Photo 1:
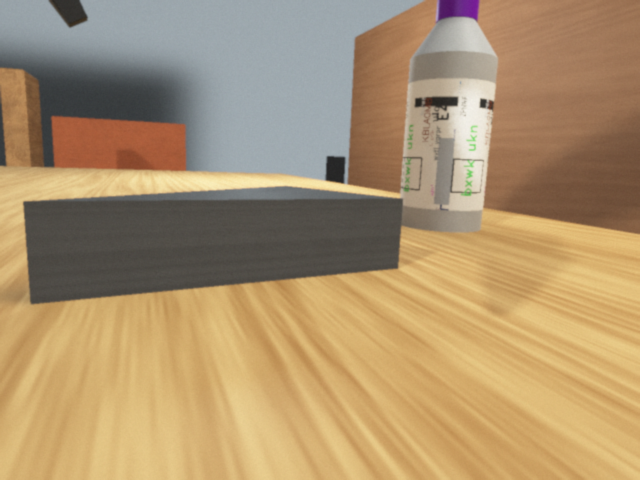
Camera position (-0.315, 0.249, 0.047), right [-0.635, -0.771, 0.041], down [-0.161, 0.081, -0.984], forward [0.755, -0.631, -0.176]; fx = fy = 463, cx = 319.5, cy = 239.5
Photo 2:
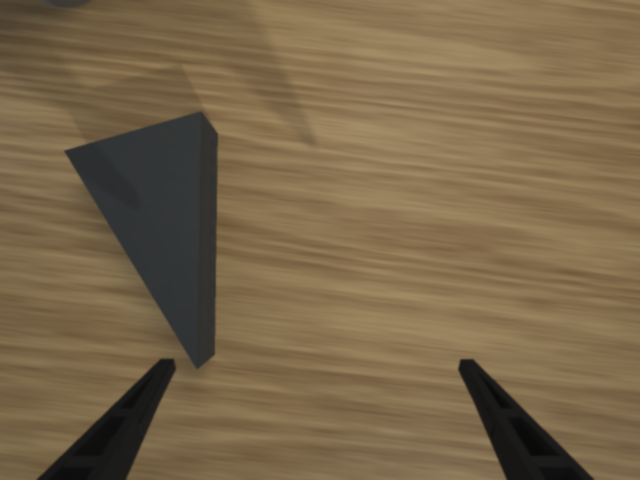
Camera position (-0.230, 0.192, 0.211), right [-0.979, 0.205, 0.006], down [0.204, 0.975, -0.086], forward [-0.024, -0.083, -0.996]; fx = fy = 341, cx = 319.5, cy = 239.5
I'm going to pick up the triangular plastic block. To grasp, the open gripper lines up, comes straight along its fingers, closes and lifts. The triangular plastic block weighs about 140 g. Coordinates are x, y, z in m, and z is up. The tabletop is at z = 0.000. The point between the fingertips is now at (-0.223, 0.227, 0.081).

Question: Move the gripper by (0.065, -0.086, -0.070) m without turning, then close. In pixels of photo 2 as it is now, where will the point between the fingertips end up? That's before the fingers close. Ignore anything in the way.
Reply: (180, 210)

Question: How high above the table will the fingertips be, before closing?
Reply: 0.010 m

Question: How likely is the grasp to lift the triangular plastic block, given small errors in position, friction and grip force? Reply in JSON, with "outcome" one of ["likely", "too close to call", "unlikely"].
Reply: {"outcome": "likely"}
